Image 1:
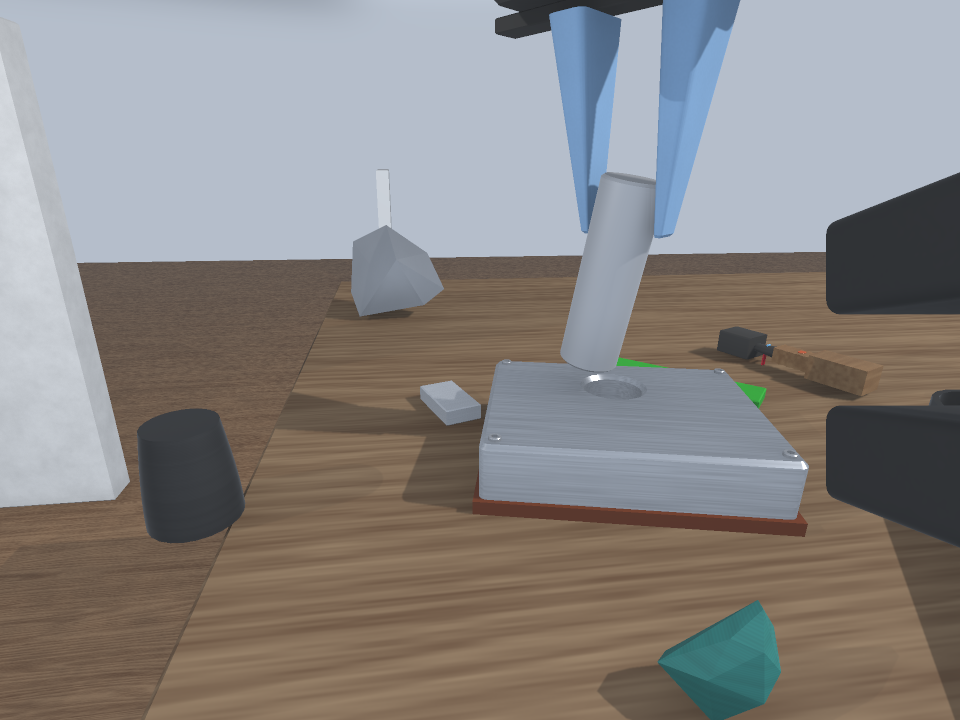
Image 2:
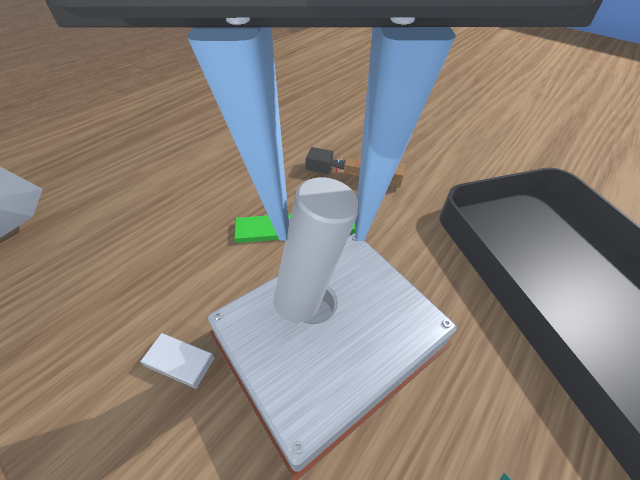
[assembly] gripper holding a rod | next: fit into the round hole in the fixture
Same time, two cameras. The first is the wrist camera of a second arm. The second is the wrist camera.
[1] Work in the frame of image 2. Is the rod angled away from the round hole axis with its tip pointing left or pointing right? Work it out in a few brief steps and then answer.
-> Tip at [296, 302]
50 mm back along its center line: [314, 245]
If it were straight, that would be at [293, 243]
The difference has a component of 20.3 px right
At about 2.26 px/mm, that's 20.3 / 2.26 = 9.0 mm
Its rear end leans asin(9.0 / 50) = 10° that way, so its tip points left
So: Left
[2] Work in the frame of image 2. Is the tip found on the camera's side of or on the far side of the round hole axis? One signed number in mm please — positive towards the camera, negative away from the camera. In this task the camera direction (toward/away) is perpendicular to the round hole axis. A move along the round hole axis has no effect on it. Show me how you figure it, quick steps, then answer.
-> Image 2: tip at [296, 302], round hole at [313, 301]
Image 1: tip at [587, 360], round hole at [613, 386]
Let g be the gap along the axis, d the offset away from image 2's camera, and s the offset to the right in image 2
s ≈ -9.7 mm
In image 2 it looks -0.8 mm out along the axis: 0.51 g + 0.86 d + 0.04 s = -0.8
In image 1 it looks 10.5 mm out along the axis: 0.93 g + 0.34 d - 0.16 s = 10.5
Solving: g = 12.5 mm, d = -7.9 mm
So: 7.9
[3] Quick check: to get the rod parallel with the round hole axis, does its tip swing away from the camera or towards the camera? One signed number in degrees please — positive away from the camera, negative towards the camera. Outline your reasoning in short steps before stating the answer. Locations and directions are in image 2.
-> If it were straight, the rod would be seen about 31° from end-on
It's seen about 31° from end-on
Its rear end leans 31 - 31 = 0°
So: 0
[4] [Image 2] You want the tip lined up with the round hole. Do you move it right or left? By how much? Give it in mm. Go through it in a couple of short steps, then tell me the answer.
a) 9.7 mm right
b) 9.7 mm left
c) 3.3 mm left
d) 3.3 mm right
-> Tip at [296, 302], round hole at [313, 301]
Gap along the axis ≈ 12.5 mm
Pushed straight in, it lands at [296, 313]
Its miss has a component of 16.5 px left
Scale that way ≈ 1.7 px/mm
Offset = 16.5 / 1.7 = 9.7 mm
So: a
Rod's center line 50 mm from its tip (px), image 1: [615, 251]
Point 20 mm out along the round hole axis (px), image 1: [617, 344]
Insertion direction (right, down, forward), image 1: [-0.01, 0.94, 0.34]
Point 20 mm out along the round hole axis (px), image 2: [313, 282]
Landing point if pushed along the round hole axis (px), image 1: [585, 385]
